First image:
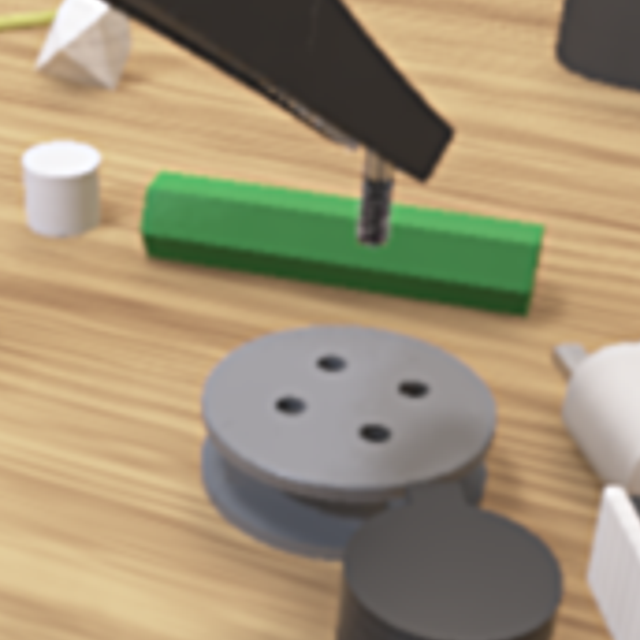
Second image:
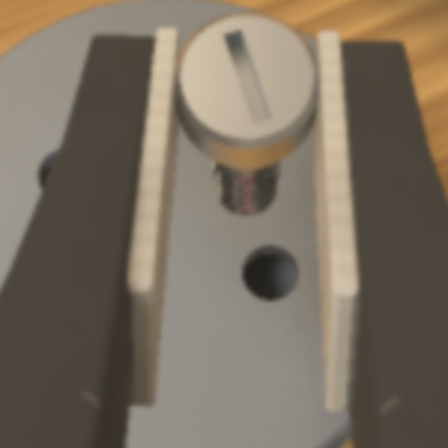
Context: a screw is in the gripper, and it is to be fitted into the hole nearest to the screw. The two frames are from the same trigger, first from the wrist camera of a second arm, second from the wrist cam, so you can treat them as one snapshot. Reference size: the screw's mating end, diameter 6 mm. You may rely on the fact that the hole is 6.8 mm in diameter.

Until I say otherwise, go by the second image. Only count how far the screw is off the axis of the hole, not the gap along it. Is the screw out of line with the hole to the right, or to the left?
left
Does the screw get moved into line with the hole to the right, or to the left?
right
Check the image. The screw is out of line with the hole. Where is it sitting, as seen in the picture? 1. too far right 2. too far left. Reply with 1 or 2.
2
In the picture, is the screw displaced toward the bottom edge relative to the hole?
Yes
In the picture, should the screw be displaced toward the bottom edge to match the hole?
No
